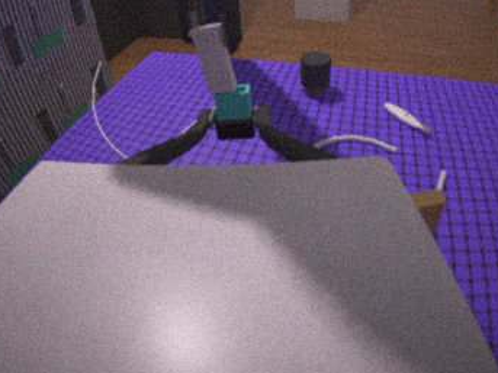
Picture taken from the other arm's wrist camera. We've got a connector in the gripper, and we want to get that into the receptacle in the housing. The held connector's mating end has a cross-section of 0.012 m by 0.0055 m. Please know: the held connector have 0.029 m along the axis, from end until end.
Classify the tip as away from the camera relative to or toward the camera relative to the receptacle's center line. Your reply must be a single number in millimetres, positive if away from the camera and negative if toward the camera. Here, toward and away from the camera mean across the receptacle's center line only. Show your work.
Tip at (223, 90), receptacle at (231, 89)
Gap along the axis ≈ 1.1 mm
Pushed straight in, it lands at (223, 92)
Its miss has a component of 1.9 px toward the camera
Scale that way ≈ 0.91 px/mm
Offset = 1.9 / 0.91 = 2.1 mm
Final answer: -2.1
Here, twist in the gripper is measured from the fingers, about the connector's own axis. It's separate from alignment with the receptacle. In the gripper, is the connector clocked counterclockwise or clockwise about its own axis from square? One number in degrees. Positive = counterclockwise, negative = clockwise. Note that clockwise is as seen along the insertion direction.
8
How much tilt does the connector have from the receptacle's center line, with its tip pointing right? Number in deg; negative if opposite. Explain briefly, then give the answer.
Tip at (223, 90)
20 mm back along its center line: (211, 47)
If it were straight, that would be at (218, 46)
The difference has a component of 7.7 px left
At about 2.37 px/mm, that's 7.7 / 2.37 = 3.2 mm
Its rear end leans asin(3.2 / 20) = 9° that way, so its tip points right
Final answer: 9
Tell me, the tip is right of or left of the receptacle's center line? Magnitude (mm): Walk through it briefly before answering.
Tip at (223, 90), receptacle at (231, 89)
Gap along the axis ≈ 1.1 mm
Pushed straight in, it lands at (223, 92)
Its miss has a component of 8.1 px left
Scale that way ≈ 2.24 px/mm
Offset = 8.1 / 2.24 = 3.6 mm
Final answer: Left, 3.6 mm
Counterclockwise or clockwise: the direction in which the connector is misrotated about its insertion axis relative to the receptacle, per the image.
clockwise
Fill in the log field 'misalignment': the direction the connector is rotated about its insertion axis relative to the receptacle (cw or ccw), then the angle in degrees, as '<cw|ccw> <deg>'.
cw 13
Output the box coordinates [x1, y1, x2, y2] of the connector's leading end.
[209, 86, 238, 94]
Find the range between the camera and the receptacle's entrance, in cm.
14.6 cm
